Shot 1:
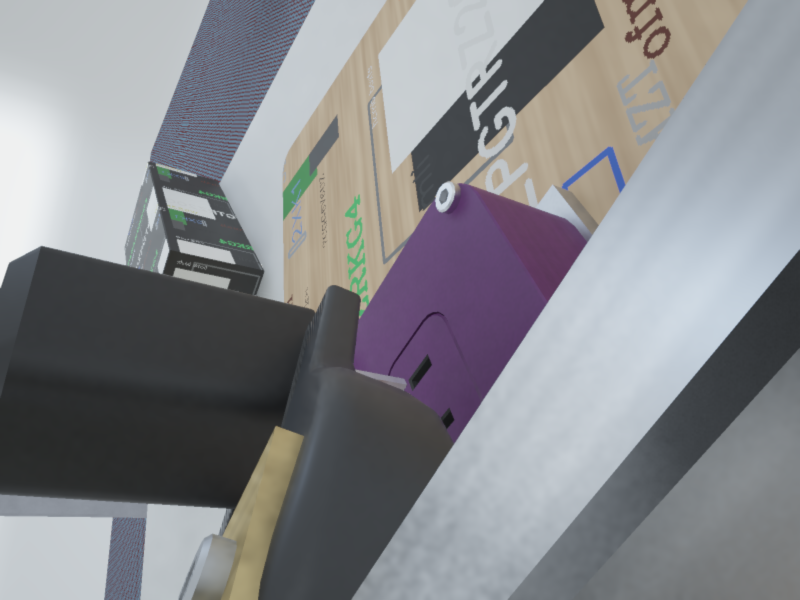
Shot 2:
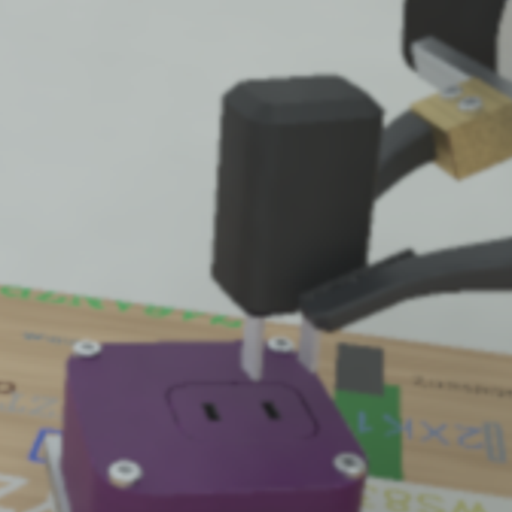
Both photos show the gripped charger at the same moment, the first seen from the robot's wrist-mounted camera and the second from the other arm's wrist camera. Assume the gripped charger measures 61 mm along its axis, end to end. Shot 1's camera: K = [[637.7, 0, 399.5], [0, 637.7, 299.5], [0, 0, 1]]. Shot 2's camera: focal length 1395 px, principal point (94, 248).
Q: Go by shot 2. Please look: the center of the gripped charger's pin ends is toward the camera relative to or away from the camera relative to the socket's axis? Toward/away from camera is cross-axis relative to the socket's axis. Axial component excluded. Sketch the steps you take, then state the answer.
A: Shot 2: tip at (279, 370), socket at (241, 411)
Shot 1: tip at (410, 421), socket at (430, 398)
Let g be the gap along the axis, d the offset away from shot 2's camera, and s the offset to the right in shot 2
s ≈ 6.7 mm
In shot 2 it looks 9.4 mm out along the axis: 0.86 g + 0.5 d - 0.01 s = 9.4
In shot 1 it looks 2.7 mm out along the axis: 0.82 g - 0.52 d - 0.24 s = 2.7
Solving: g = 8.3 mm, d = 4.7 mm
Answer: away
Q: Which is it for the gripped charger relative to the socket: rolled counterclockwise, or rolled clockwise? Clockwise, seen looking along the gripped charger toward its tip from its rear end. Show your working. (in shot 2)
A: Across its tip, its midline runs from (247, 374) to (310, 366)
Matched to the socket, that would run from (245, 372) to (312, 368)
So it's rolled about 8° counterclockwise
Answer: counterclockwise
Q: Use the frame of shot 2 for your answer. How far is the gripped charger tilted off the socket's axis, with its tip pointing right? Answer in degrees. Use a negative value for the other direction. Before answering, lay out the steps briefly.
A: Tip at (279, 370)
50 mm back along its center line: (298, 142)
If it were straight, that would be at (309, 143)
The difference has a component of 10.5 px left
At about 5.27 px/mm, that's 10.5 / 5.27 = 2.0 mm
Its rear end leans asin(2.0 / 50) = 2° that way, so its tip points right
Answer: 2
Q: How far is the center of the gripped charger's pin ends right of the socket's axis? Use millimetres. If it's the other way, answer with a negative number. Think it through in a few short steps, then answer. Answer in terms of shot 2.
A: Tip at (279, 370), socket at (241, 411)
Gap along the axis ≈ 8.1 mm
Pushed straight in, it lands at (274, 404)
Its miss has a component of 32.5 px right
Scale that way ≈ 4.86 px/mm
Offset = 32.5 / 4.86 = 6.7 mm
Answer: 6.7
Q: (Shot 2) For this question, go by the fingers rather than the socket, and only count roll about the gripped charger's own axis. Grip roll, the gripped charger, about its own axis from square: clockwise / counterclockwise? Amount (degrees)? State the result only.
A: counterclockwise, 1°
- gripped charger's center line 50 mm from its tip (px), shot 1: (82, 371)
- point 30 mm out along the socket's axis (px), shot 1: (275, 378)
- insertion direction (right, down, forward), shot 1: [0.84, 0.19, 0.51]
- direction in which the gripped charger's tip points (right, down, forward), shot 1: [0.84, 0.22, 0.49]
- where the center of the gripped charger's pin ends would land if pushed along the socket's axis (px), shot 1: (450, 425)
